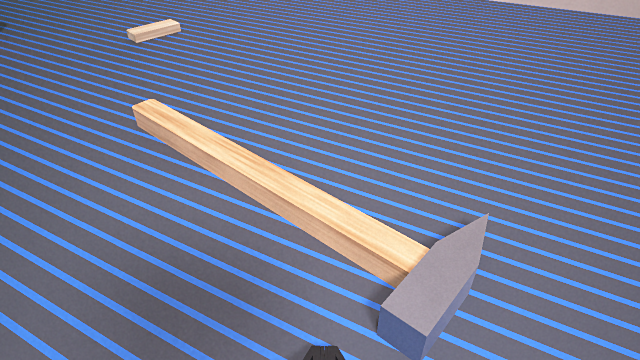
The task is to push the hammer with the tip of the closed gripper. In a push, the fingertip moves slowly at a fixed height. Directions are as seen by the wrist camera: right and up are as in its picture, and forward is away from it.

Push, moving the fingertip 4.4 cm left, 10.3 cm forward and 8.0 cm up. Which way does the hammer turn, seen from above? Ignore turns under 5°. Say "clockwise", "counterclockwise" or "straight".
clockwise

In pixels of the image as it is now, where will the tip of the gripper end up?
(254, 162)

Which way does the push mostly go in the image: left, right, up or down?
up

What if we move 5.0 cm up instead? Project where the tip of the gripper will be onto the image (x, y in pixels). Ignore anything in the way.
(324, 228)
